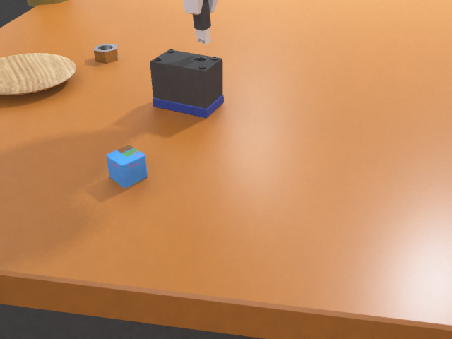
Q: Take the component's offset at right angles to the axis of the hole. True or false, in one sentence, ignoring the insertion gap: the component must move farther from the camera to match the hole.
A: False, it must not move farther from the camera.
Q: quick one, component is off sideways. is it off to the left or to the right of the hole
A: to the right
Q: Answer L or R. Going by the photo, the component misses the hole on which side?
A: R
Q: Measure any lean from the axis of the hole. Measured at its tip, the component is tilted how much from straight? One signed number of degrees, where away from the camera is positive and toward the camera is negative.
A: +10°
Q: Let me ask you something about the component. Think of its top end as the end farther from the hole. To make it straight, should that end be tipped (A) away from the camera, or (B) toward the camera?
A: A
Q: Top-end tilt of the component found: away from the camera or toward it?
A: The top end is tilted 10° toward the camera.
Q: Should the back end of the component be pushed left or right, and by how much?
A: Right, 4°
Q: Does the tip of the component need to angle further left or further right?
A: Further left
